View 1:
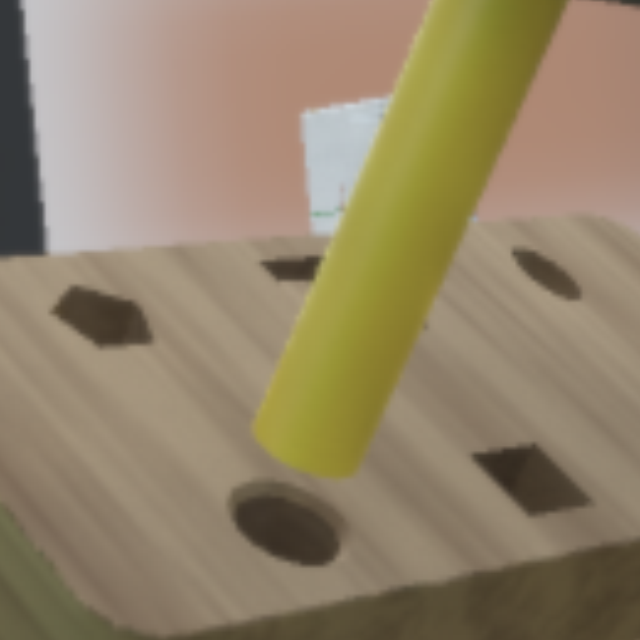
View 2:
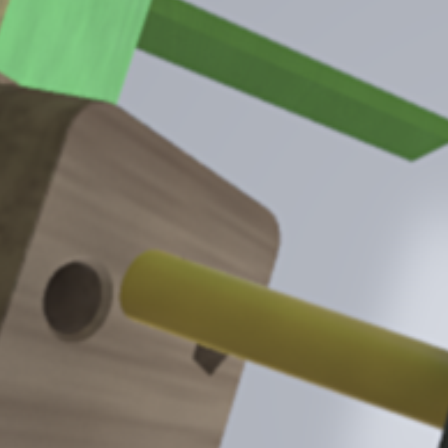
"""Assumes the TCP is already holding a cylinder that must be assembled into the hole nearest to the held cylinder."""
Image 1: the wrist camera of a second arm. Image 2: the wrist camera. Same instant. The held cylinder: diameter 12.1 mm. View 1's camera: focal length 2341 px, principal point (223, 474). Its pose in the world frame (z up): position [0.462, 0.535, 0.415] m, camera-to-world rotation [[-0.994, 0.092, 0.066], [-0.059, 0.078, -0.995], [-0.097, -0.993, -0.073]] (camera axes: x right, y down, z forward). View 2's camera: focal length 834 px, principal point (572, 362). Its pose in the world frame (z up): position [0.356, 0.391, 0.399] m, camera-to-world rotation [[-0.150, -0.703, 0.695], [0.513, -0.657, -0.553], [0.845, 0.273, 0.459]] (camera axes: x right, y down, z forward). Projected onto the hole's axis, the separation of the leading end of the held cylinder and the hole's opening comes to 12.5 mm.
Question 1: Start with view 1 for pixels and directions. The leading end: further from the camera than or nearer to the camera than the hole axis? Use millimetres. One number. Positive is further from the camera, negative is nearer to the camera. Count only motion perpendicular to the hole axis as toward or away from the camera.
-5

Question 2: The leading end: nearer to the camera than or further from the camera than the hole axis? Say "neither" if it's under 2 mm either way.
Nearer
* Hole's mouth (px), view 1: (290, 522)

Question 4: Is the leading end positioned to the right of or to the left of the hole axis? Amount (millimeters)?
Left, 2 mm
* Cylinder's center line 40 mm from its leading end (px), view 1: (454, 105)
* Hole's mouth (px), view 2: (79, 299)
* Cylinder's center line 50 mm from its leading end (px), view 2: (429, 384)
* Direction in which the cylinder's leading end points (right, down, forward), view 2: [-0.94, -0.32, 0.13]
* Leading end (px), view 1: (306, 447)
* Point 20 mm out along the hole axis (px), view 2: (184, 324)
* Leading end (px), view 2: (146, 285)
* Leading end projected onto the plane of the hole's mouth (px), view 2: (81, 270)

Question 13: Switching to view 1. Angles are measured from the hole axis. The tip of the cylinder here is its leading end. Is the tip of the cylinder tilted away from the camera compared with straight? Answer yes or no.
no

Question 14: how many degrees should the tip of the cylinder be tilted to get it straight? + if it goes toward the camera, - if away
-7.1°
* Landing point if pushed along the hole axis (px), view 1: (267, 537)
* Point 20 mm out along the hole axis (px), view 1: (354, 376)
